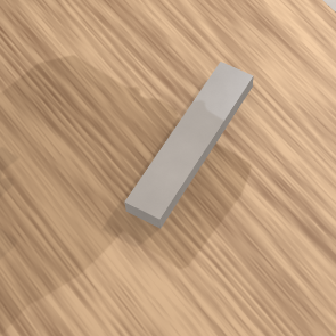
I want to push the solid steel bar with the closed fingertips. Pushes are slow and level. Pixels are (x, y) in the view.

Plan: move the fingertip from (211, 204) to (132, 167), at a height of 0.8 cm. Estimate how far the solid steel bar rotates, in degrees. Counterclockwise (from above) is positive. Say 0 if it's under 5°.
-37
